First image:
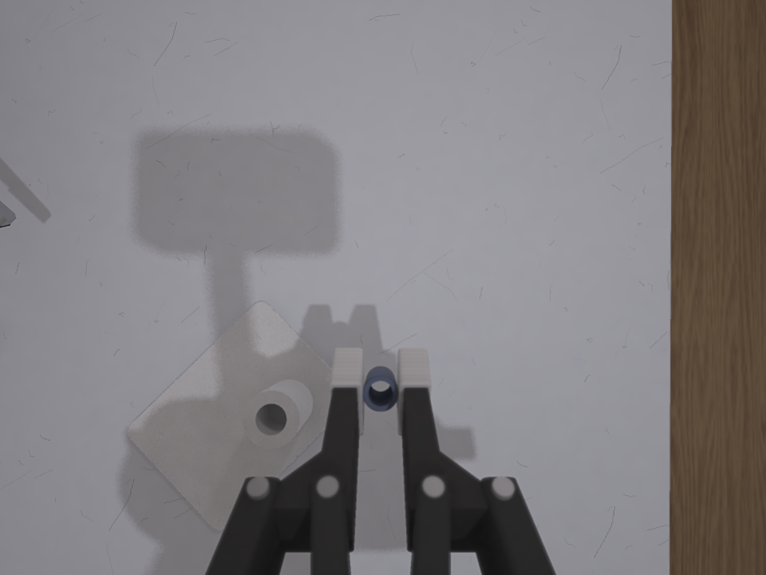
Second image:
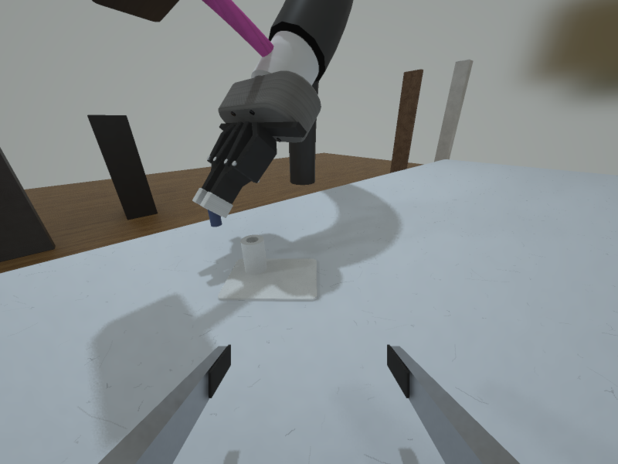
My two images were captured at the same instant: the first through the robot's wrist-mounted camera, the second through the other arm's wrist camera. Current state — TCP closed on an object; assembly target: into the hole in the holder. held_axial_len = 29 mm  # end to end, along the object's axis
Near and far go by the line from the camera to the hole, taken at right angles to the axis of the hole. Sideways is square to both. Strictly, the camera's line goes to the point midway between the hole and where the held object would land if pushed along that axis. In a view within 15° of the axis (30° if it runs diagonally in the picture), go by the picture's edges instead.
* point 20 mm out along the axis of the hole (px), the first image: [255, 432]
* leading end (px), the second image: [216, 224]
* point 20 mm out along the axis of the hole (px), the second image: [249, 219]
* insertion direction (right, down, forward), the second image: [0.01, 0.90, 0.43]

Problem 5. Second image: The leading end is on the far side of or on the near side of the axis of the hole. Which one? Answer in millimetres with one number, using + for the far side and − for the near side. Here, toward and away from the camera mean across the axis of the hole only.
30.6

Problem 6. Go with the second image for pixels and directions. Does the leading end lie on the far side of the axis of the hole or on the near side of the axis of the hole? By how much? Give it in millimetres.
30.6 mm to the far side
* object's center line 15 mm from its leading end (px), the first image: [380, 386]
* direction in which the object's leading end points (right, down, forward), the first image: [0.00, 0.08, 1.00]
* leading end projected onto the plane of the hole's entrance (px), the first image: [380, 378]
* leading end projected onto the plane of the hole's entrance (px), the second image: [217, 231]
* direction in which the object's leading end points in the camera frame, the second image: [0.01, 0.90, 0.43]
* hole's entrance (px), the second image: [252, 239]
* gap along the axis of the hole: 7.4 mm
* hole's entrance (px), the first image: [271, 419]
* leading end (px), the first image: [380, 380]

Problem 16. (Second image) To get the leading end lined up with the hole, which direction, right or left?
right

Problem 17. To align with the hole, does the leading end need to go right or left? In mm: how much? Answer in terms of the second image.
29.6 mm right
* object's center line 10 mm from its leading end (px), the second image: [214, 215]
